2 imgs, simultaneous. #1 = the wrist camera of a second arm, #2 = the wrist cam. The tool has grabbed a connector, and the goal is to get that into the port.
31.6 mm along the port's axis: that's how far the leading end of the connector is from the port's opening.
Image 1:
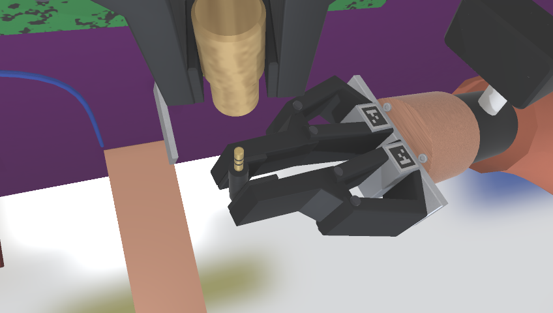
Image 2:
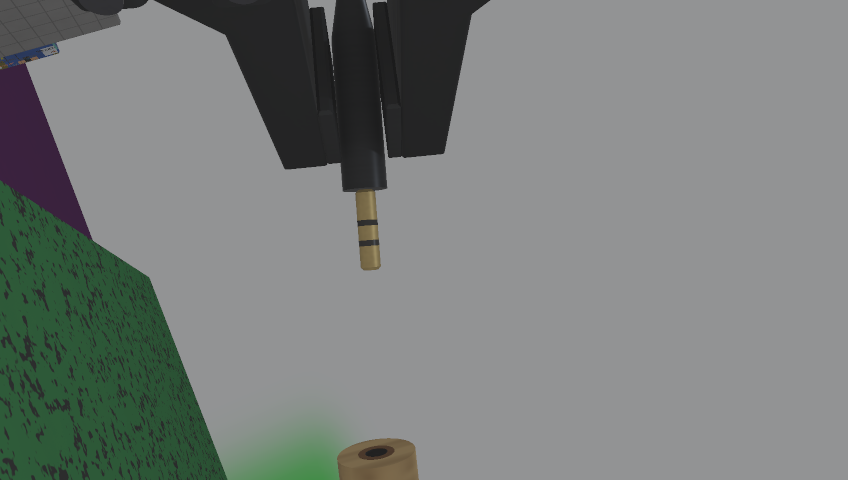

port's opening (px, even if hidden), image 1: x=235, y=96
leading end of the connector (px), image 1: x=239, y=150
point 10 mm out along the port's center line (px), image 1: x=237, y=113
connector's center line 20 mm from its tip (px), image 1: x=238, y=174
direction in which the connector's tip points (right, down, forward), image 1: [0.09, -0.47, -0.88]
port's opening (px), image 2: x=376, y=452
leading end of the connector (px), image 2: x=371, y=270
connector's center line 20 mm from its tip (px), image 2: x=362, y=155
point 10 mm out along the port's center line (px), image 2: x=370, y=396
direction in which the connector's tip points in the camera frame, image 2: [0.08, 1.00, -0.01]
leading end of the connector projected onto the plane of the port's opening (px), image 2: x=390, y=447
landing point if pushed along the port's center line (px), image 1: x=234, y=104
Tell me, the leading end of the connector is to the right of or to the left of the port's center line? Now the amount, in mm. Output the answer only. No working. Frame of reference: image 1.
0.5 mm left
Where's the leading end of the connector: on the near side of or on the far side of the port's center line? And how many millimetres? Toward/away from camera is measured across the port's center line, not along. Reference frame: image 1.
2.9 mm to the near side
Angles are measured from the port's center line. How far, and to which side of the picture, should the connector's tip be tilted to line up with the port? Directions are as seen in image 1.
3° to the left
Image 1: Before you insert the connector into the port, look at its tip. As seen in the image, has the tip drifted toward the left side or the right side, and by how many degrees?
The right side, 3 degrees
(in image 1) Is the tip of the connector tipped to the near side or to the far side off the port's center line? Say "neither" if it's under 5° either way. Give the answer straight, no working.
neither
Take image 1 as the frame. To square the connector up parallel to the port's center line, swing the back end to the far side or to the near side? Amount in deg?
3° to the far side
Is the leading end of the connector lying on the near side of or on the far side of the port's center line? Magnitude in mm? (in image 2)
1.4 mm to the far side
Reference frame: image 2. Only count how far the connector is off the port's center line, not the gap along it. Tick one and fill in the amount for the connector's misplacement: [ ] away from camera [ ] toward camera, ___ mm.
Away from camera, 1.4 mm
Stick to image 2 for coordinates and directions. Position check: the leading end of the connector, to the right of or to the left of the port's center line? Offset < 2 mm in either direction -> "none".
right
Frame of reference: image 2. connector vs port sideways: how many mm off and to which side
2.5 mm, right
